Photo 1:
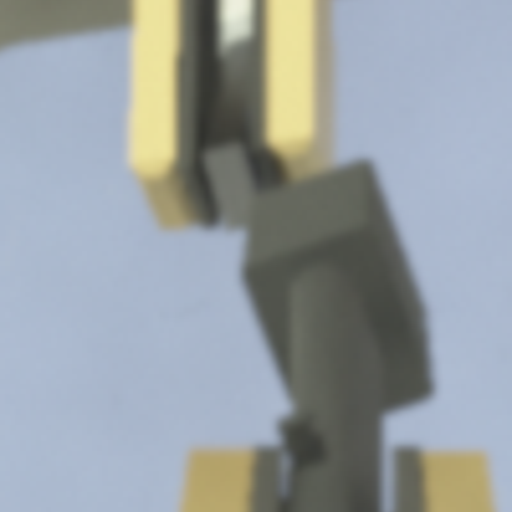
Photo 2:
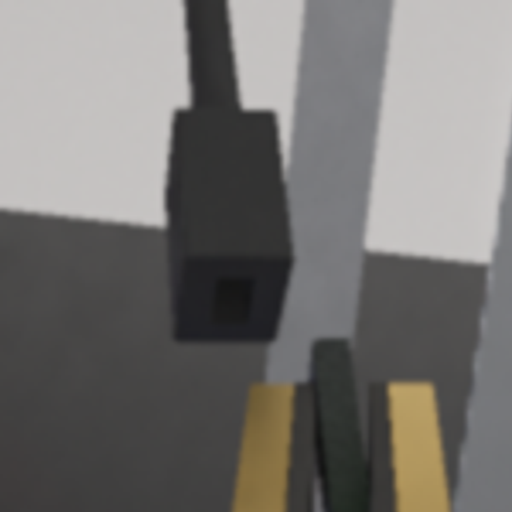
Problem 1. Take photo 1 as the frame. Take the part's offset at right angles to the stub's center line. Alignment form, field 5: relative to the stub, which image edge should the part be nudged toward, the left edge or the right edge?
Left edge
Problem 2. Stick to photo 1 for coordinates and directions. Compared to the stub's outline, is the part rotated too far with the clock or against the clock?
against
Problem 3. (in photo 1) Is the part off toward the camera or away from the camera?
away from the camera
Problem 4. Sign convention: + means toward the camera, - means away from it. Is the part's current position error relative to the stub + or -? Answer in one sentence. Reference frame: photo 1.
The error is -.
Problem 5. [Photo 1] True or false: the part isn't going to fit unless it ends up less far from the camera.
True
